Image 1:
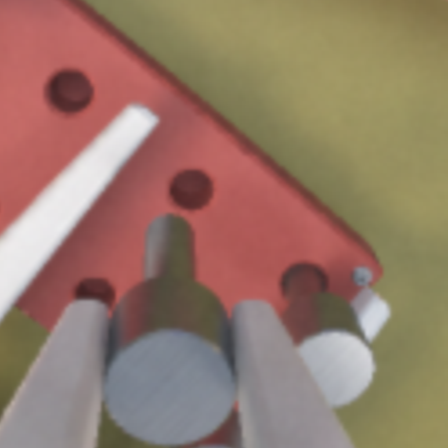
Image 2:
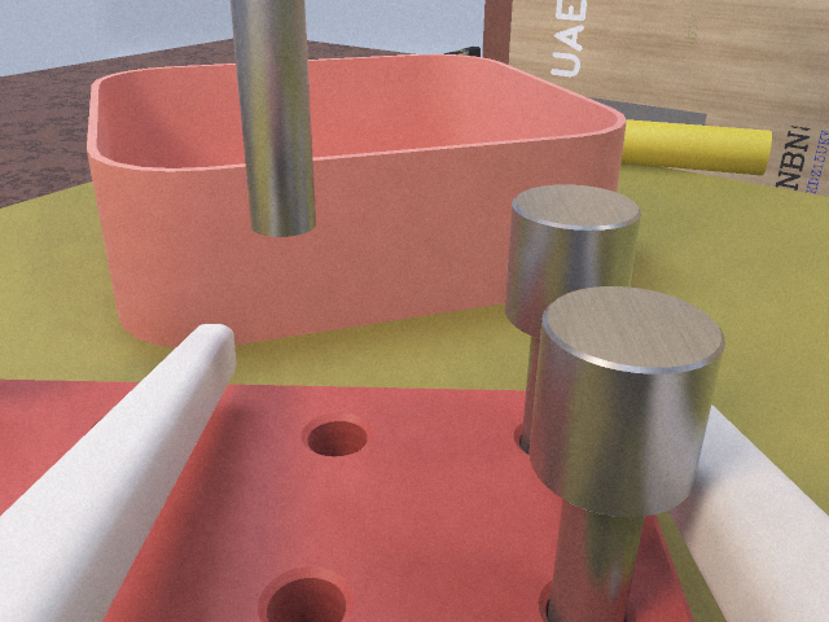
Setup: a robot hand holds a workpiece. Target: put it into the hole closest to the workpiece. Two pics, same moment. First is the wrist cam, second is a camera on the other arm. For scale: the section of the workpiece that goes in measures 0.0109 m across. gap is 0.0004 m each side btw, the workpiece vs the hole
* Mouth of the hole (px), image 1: (192, 191)
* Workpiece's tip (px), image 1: (169, 237)
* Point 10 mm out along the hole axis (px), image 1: (193, 204)
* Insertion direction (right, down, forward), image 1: [0.00, -0.42, 0.91]
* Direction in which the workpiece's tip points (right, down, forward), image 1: [0.00, -0.42, 0.91]
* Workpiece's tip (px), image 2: (283, 224)
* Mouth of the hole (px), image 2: (337, 433)
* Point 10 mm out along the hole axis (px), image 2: (335, 390)
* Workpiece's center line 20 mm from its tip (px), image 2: (275, 105)
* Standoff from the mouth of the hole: 43.4 mm
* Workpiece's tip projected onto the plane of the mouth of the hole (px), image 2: (298, 434)
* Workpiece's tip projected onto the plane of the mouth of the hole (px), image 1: (169, 175)
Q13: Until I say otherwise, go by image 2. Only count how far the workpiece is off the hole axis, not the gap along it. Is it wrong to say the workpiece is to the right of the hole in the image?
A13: Yes
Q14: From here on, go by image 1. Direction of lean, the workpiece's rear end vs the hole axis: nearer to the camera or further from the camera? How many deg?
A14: 0°
